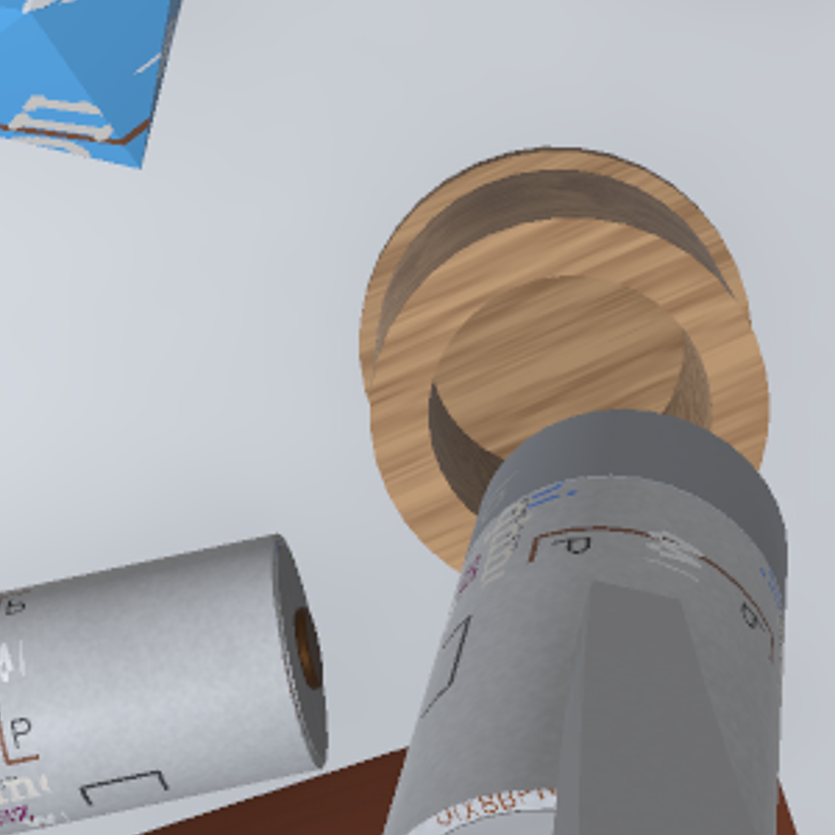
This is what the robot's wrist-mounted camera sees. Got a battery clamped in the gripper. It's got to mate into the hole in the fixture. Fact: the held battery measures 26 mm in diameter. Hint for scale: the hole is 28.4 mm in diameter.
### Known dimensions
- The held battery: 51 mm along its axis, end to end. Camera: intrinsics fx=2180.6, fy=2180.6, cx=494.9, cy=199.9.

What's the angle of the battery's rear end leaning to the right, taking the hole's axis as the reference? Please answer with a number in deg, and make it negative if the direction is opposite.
-12

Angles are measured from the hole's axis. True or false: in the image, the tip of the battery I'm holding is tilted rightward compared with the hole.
True

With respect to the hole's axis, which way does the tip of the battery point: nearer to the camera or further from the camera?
nearer

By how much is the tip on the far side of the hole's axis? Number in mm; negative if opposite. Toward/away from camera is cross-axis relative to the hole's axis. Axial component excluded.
1.0

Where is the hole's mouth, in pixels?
(570, 414)

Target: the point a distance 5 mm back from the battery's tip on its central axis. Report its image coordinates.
(625, 577)

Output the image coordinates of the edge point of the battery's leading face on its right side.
(785, 527)

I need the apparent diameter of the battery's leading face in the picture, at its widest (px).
311 px

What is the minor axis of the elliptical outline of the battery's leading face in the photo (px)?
265 px

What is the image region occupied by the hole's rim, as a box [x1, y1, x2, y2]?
[428, 276, 711, 548]

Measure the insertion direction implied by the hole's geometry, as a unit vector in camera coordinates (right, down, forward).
[-0.03, -0.19, 0.98]

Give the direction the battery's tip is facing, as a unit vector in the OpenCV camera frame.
[0.15, -0.38, 0.91]

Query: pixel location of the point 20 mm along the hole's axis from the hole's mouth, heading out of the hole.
(583, 477)

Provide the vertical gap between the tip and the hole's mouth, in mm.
36.7 mm

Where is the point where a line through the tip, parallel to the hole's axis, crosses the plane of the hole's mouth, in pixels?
(599, 417)

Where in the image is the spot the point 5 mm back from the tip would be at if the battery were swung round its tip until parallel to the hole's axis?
(636, 566)
